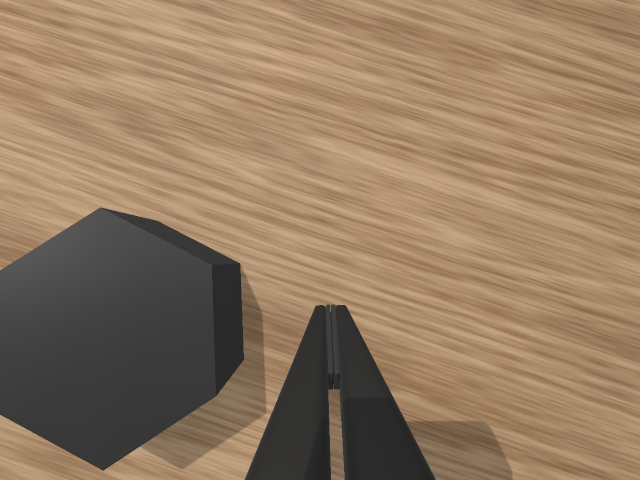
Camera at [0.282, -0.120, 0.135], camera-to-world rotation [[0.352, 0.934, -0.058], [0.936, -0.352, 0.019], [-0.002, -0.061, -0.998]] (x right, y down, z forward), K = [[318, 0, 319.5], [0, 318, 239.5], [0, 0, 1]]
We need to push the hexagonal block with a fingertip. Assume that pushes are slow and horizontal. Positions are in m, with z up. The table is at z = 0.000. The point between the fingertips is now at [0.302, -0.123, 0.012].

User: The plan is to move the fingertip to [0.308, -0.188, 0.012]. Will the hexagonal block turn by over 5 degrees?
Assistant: Yes.

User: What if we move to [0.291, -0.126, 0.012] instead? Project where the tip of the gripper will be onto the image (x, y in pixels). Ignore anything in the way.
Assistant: [315, 287]

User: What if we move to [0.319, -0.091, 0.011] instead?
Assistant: [423, 324]

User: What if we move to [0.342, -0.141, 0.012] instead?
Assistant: [323, 429]

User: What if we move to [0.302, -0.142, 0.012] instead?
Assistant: [285, 329]
